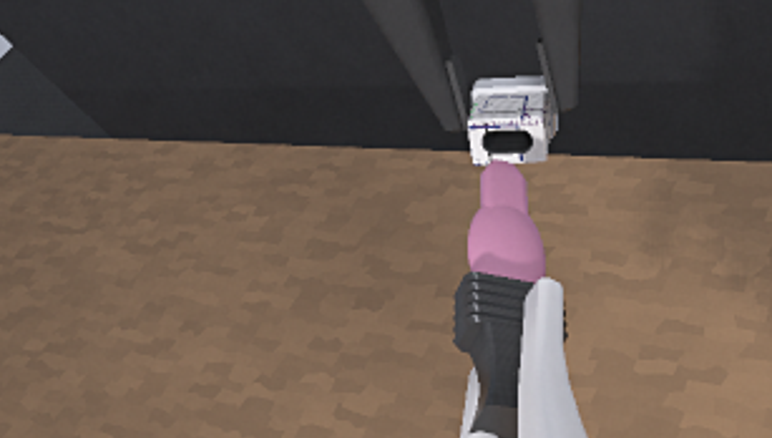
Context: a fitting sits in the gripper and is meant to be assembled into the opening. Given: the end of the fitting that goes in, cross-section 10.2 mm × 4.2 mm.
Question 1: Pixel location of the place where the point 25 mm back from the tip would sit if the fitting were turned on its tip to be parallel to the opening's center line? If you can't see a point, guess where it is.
(489, 221)
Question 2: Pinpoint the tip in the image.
(502, 164)
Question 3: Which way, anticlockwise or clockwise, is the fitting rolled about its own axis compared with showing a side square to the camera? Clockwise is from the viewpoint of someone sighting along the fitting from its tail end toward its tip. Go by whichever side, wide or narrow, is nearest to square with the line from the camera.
Clockwise
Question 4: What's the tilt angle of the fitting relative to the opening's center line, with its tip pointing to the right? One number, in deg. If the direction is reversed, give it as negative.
-10
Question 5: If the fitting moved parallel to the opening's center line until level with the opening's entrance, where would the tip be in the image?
(511, 127)
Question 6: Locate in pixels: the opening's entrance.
(507, 142)
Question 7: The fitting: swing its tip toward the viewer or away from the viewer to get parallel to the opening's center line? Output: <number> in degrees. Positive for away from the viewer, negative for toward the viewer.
13
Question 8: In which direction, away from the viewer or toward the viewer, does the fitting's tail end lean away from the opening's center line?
Away
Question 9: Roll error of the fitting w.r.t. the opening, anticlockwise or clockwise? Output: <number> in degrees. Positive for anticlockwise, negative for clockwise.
-27
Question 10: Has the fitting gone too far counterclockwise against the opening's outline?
No
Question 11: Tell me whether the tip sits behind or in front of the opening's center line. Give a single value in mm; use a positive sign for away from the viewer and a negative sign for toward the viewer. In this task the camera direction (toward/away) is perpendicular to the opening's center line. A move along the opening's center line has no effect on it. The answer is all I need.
-4.1
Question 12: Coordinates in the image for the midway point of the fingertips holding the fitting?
(515, 327)
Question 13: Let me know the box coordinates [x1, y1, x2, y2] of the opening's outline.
[483, 130, 531, 153]
